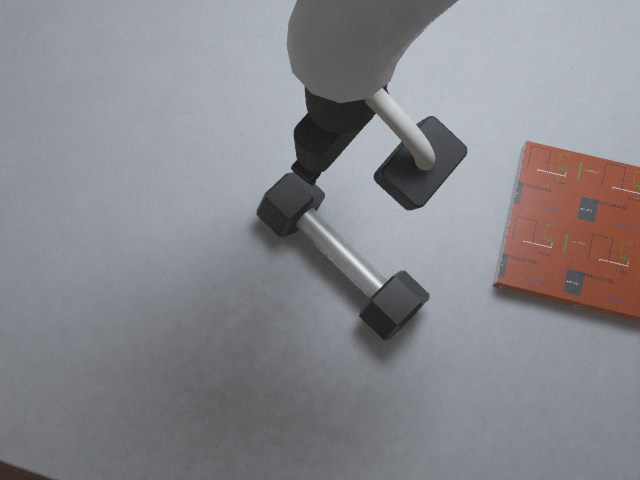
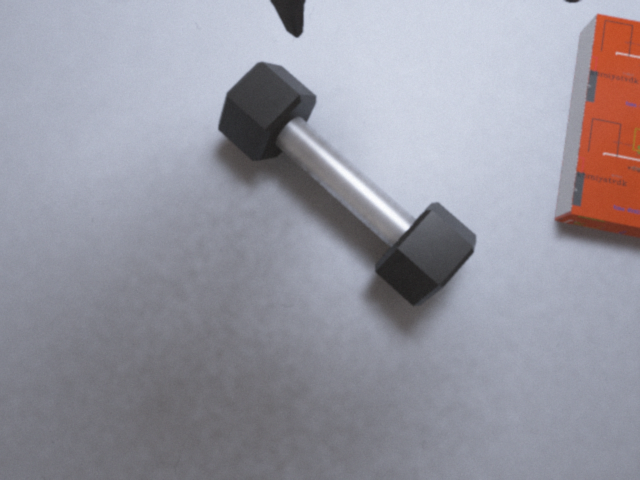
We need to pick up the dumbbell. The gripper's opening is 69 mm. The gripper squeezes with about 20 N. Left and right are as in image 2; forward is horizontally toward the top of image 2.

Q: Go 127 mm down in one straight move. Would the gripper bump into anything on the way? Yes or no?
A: Yes
